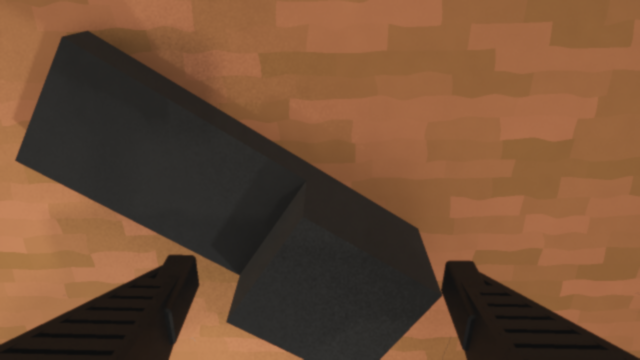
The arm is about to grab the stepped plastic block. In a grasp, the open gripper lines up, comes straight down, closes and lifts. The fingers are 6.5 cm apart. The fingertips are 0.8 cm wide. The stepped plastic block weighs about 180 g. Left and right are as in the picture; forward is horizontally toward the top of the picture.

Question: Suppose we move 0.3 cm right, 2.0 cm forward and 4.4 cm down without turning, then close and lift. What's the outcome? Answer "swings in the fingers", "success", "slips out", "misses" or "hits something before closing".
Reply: misses

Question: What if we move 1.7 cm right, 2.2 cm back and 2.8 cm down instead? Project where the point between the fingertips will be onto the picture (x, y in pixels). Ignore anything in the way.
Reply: [370, 276]

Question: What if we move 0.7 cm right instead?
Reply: [344, 273]
